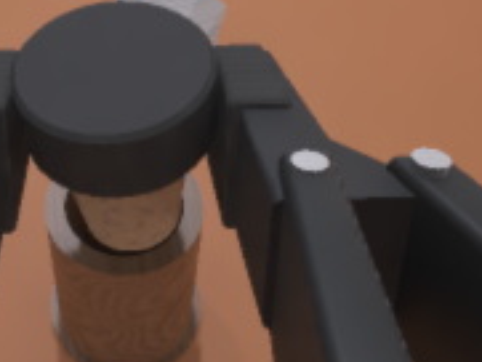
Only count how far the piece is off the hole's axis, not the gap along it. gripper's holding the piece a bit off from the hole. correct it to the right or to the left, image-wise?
to the left

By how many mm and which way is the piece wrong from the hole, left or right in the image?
1.7 mm right

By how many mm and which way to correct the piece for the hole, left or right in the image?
1.7 mm left

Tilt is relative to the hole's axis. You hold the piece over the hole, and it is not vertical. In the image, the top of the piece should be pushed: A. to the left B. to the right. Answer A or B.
B

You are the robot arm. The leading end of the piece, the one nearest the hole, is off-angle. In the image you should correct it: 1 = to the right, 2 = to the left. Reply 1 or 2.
2

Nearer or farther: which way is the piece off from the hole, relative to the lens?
Nearer

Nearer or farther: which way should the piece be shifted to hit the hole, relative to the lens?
Farther

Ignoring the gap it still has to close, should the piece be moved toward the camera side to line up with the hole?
No
